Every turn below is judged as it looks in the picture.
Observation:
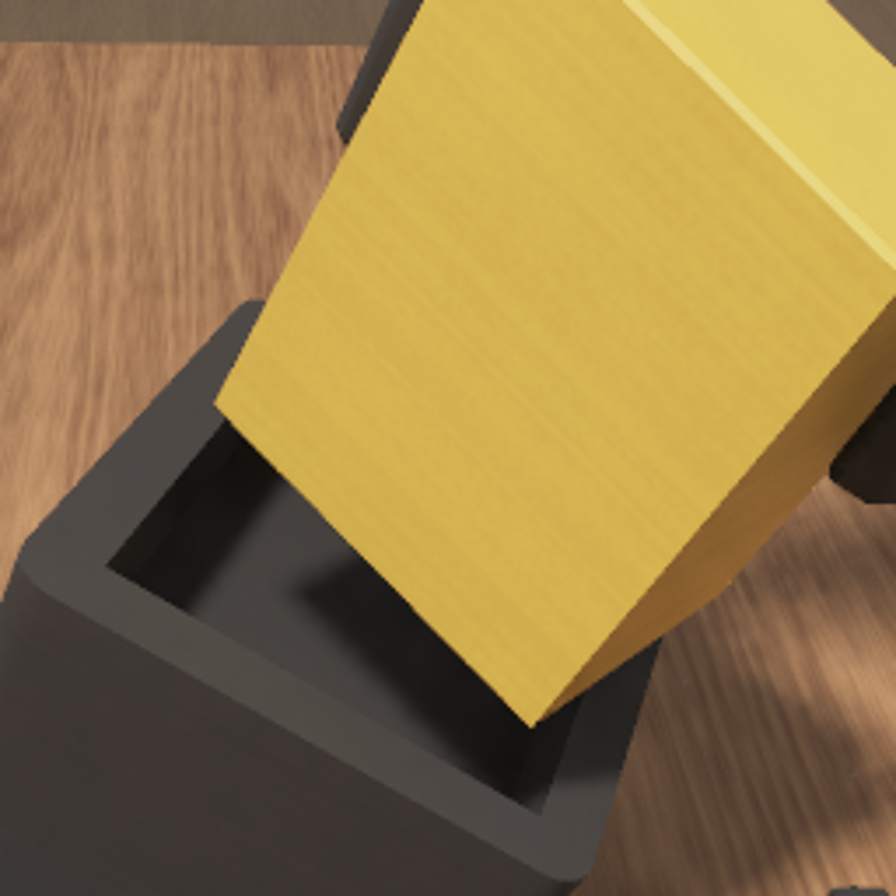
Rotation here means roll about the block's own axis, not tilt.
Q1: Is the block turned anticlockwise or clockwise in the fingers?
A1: clockwise

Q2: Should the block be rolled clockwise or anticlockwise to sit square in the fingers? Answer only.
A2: anticlockwise
